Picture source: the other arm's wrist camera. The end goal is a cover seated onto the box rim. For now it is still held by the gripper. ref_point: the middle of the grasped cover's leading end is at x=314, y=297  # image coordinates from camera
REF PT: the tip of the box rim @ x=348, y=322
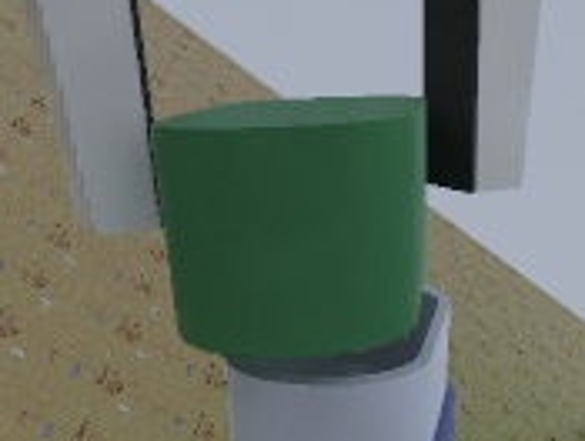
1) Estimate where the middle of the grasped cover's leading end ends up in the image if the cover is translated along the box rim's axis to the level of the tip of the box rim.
x=315, y=322

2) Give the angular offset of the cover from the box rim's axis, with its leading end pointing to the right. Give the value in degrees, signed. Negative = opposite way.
+2

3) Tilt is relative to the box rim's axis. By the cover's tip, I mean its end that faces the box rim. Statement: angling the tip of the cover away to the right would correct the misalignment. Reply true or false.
false

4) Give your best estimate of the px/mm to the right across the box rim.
7.5

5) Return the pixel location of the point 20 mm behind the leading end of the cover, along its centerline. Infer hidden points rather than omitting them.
x=304, y=131

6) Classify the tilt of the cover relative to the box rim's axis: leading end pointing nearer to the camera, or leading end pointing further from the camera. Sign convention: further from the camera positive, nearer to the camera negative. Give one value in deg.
0

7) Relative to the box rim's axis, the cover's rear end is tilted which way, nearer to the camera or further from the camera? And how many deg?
0°

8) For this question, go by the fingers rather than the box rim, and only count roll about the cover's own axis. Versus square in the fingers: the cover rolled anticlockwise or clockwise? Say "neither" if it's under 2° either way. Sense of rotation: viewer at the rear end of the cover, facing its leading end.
clockwise

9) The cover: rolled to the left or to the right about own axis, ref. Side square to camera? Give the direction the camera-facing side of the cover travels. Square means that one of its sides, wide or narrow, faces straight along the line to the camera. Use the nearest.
left

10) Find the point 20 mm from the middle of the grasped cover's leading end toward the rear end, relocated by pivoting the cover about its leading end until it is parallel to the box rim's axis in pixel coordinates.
x=309, y=131

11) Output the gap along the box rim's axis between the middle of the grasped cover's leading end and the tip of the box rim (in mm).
3.4 mm

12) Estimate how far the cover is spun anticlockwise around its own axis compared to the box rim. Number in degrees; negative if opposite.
+4

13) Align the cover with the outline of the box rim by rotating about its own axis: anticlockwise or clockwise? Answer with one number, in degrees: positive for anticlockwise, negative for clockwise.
-4
